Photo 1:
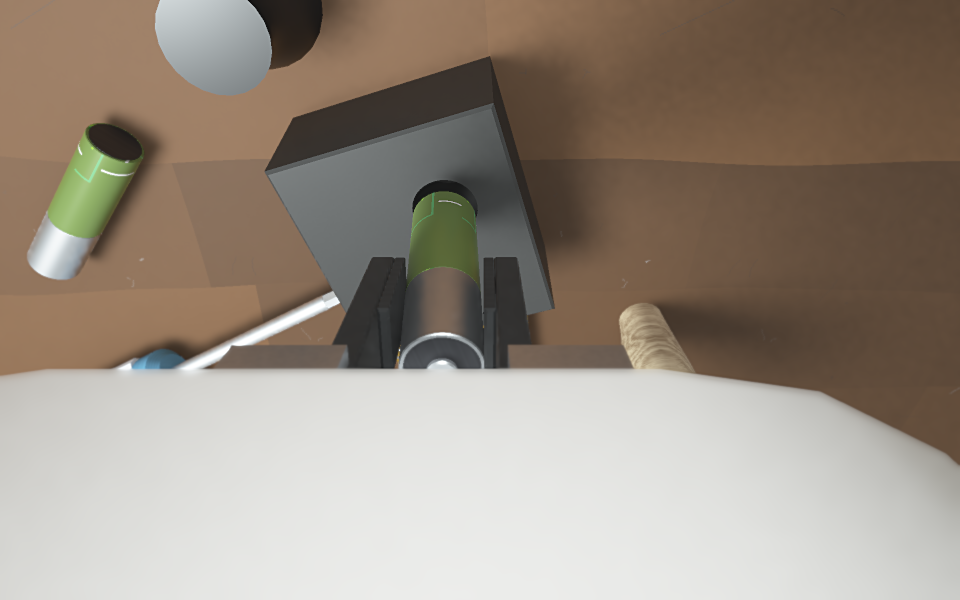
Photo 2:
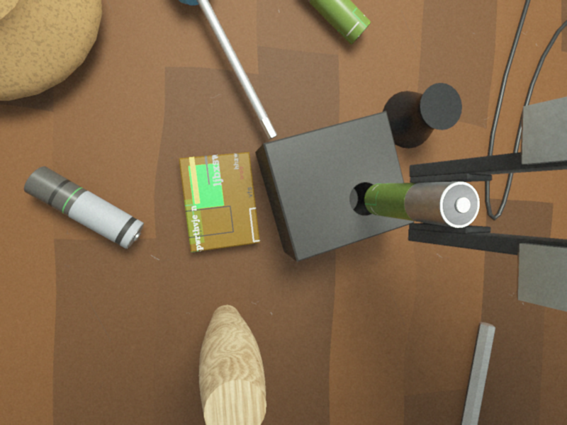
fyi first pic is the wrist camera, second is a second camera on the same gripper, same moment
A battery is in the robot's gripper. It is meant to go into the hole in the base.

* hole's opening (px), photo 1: (445, 209)
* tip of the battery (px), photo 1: (444, 219)
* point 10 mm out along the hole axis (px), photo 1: (443, 232)
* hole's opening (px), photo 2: (365, 198)
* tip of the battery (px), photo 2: (378, 199)
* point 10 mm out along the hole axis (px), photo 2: (374, 199)
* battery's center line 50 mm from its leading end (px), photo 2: (460, 204)
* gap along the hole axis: 8.7 mm
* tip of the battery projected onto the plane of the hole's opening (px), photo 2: (370, 199)
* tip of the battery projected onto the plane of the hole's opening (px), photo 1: (445, 199)

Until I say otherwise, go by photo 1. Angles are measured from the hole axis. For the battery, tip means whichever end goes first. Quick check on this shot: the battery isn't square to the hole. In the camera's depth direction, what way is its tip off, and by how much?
Away from the camera, 3°

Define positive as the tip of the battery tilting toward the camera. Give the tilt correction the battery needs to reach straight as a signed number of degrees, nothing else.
3

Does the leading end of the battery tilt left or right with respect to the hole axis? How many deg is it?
left, 1°

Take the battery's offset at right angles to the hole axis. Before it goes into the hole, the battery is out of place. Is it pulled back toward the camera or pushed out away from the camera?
Pulled back

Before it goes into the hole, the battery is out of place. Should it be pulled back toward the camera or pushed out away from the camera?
Pushed out

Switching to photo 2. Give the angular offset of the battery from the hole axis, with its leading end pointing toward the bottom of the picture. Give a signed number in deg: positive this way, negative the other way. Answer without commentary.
-1
